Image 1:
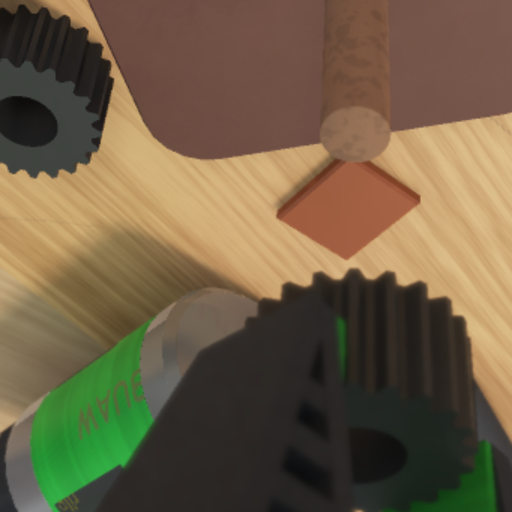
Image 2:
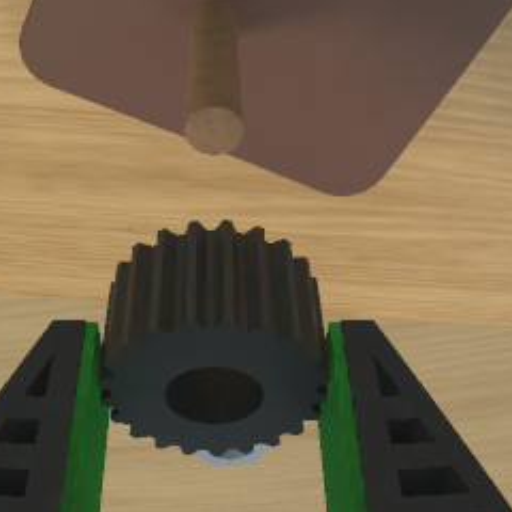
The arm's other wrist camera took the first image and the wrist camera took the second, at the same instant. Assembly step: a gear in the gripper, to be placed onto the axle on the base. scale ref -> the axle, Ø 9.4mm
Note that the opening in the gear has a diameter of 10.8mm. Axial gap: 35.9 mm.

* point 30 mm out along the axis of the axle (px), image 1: (353, 307)
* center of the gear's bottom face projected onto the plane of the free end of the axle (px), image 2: (214, 133)

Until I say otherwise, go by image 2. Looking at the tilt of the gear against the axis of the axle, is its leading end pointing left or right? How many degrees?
0°
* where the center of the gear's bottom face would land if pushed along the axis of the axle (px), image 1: (357, 133)
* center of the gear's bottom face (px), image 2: (214, 298)
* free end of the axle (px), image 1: (355, 135)
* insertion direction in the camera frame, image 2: [0.00, -0.69, 0.72]
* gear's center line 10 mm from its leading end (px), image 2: (214, 363)
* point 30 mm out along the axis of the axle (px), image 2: (214, 263)
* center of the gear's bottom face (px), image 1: (356, 346)
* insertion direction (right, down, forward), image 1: [0.00, -0.80, 0.60]
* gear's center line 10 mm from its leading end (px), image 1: (355, 419)
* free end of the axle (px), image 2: (214, 131)
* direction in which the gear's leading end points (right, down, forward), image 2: [0.00, -0.69, 0.73]

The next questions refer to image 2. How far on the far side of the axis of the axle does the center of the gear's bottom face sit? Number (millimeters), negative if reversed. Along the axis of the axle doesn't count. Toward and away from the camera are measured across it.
0
